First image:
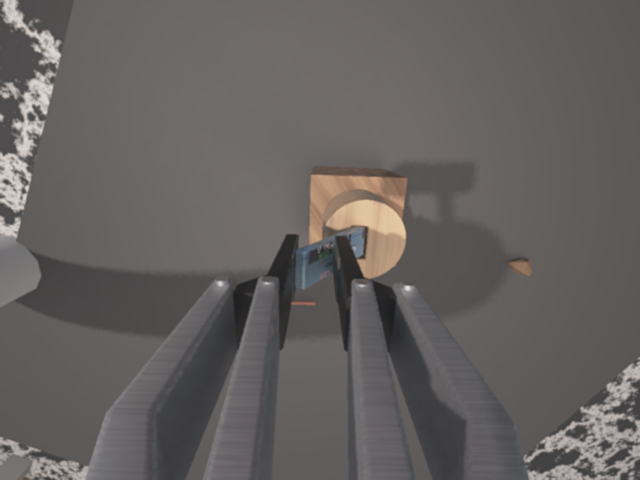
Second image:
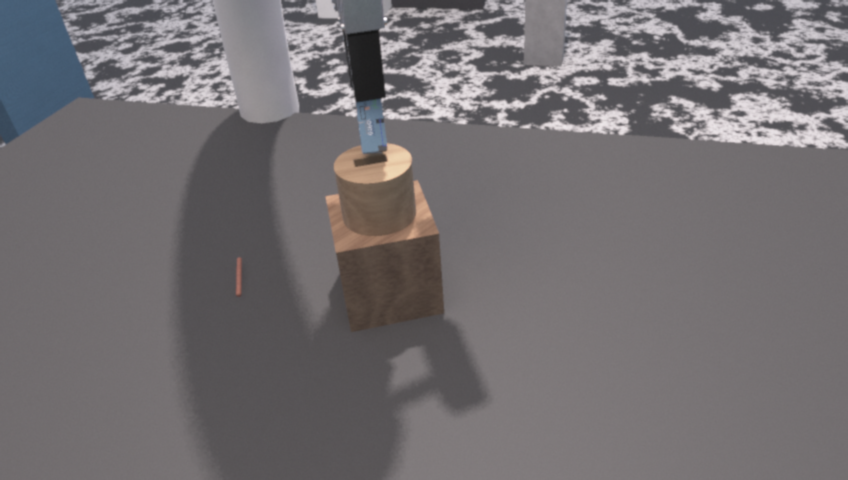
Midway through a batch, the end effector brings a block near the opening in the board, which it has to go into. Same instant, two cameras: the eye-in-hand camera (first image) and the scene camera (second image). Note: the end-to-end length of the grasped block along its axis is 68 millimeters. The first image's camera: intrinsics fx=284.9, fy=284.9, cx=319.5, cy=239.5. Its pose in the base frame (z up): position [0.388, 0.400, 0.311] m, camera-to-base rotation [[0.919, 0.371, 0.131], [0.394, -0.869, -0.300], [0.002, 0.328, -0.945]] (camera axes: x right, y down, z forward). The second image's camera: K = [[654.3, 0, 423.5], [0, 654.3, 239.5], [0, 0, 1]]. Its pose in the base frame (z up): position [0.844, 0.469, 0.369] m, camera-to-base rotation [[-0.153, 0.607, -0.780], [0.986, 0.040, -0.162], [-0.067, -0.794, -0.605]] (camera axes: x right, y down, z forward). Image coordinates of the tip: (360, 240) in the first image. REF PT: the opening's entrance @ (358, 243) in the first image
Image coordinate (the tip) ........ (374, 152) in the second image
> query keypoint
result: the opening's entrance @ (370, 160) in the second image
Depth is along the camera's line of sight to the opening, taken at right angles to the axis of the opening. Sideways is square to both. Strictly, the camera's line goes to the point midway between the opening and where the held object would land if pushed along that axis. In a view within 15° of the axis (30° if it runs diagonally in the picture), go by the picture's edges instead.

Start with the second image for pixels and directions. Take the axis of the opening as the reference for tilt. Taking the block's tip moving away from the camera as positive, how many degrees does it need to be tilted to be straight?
33°
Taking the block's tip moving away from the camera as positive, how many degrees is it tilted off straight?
-33°
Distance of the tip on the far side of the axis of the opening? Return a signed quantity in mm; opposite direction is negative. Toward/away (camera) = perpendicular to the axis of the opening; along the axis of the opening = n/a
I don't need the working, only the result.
0.3
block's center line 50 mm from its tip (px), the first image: (319, 260)
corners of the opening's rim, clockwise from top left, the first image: (351, 226), (368, 226), (365, 259), (349, 258)
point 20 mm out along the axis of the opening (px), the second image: (367, 136)
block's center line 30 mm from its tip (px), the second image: (369, 111)
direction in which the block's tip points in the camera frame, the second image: [0.12, 0.99, 0.07]
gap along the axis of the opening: 5.5 mm
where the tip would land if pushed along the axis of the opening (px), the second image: (375, 159)
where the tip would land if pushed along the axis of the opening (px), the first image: (359, 237)
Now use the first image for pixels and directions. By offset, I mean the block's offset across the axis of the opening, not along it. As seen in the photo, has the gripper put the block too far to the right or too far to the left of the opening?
It has put it too far to the right.
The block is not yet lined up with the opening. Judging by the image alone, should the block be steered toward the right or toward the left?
Toward the left
